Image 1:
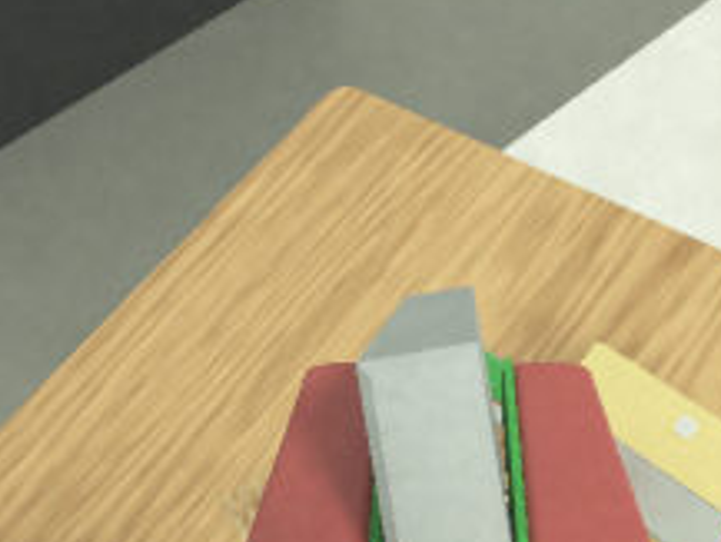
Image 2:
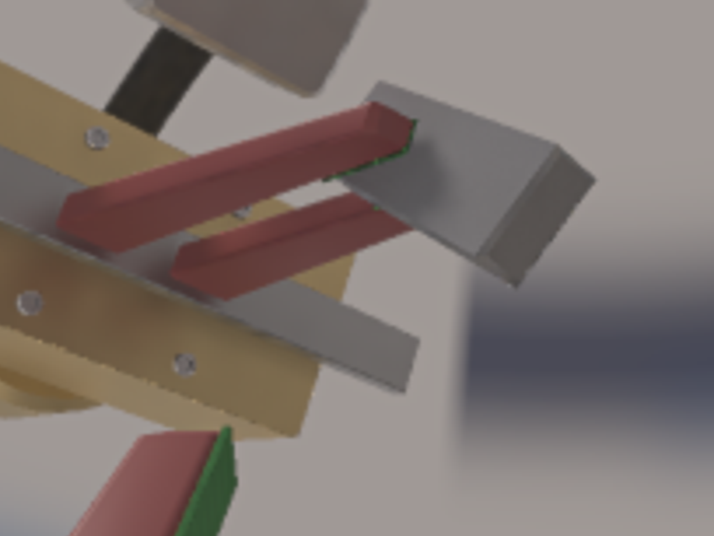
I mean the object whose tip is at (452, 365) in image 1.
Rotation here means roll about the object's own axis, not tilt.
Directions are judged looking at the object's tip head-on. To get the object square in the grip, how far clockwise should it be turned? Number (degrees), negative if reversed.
-10
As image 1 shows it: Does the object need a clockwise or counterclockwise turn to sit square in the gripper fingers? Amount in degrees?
Clockwise, 10°
